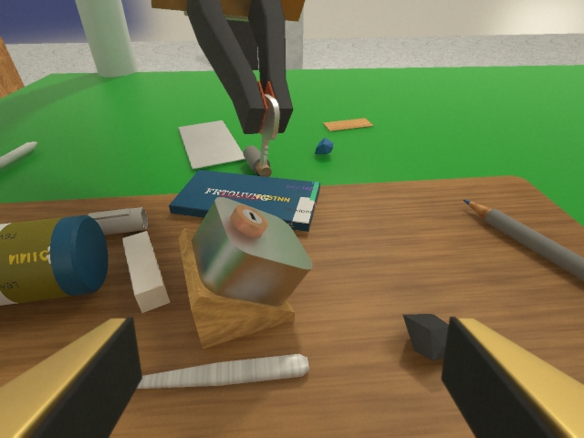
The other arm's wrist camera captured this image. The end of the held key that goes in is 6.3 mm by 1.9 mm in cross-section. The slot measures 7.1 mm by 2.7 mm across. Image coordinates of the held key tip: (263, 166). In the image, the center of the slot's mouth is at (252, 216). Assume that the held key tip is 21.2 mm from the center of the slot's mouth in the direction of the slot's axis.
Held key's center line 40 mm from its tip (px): (269, 97)
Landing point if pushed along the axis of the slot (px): (245, 194)
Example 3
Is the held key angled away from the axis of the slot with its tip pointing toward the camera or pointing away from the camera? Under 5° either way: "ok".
Away
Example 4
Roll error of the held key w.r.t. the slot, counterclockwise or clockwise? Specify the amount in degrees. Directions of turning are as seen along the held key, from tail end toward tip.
Hard to tell from this view: somewhere between 2° clockwise and 41° counterclockwise. A closer look or another angle would help.
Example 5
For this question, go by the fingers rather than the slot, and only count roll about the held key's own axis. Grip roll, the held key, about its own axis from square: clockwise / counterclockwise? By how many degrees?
Unclear from this view: probably between 22° clockwise and 21° counterclockwise. A closer look or another angle would help.
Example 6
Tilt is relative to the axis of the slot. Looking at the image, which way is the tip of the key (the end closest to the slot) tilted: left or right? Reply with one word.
right
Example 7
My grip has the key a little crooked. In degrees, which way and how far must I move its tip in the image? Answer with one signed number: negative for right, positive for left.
24°
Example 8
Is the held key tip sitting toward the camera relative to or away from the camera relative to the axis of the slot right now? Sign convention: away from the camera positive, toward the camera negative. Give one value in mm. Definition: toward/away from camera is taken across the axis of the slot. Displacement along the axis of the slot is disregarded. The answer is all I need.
22.6
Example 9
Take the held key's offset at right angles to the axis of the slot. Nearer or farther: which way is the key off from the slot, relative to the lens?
Farther
